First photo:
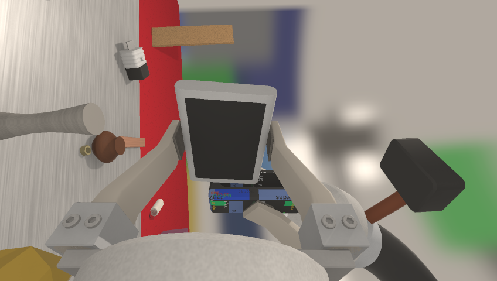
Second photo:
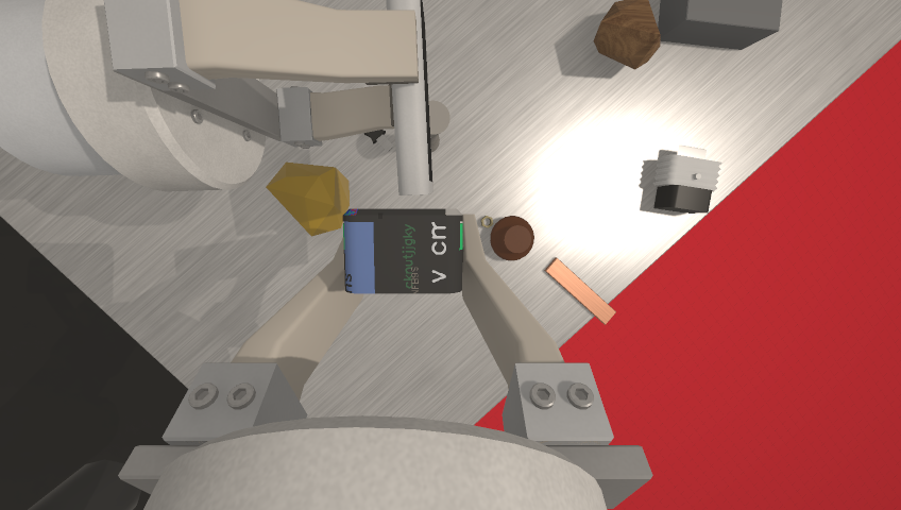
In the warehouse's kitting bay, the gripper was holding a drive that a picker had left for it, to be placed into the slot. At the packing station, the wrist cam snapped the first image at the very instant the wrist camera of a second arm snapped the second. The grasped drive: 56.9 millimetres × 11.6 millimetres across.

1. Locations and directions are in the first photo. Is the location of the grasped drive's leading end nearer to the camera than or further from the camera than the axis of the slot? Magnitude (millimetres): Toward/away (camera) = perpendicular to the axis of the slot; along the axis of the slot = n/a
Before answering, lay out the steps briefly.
The first photo: leading end at (224, 176), slot at (254, 179)
The second photo: leading end at (418, 193), slot at (421, 209)
Let g be the gap along the axis, d the offset away from the first photo's camera, and s the offset to the right in the first photo
s ≈ -25.3 mm
In the first photo it looks 0.2 mm out along the axis: 0.63 g + 0.77 d + 0.09 s = 0.2
In the second photo it looks 6.9 mm out along the axis: 1.0 g = 6.9
Solving: g = 6.9 mm, d = -2.4 mm
Final answer: 2.4 mm nearer

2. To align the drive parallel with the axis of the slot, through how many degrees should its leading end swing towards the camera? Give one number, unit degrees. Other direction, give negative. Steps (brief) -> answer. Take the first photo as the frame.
If it were straight, the drive would be seen about 40° from end-on
It's seen about 37° from end-on
Its back end leans 40 - 37 = 3° nearer to the camera, so its leading end points further from the camera
Final answer: 3

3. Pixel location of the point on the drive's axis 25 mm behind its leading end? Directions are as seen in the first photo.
(225, 156)

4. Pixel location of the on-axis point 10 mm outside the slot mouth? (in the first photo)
(254, 172)

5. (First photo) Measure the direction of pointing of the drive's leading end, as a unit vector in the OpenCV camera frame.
[-0.08, 0.74, 0.67]

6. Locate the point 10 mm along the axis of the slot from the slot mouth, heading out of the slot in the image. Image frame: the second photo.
(421, 182)

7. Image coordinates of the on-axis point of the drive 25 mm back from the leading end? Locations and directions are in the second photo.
(415, 134)

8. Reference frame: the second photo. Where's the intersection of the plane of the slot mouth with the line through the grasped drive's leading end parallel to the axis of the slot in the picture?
(418, 209)

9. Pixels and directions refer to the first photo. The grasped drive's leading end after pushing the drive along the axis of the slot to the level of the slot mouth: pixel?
(225, 182)

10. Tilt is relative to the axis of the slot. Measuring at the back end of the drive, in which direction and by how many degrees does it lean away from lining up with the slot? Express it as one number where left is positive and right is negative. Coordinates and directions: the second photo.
+3°

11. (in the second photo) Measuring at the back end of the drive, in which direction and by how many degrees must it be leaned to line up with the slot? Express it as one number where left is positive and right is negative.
-3°
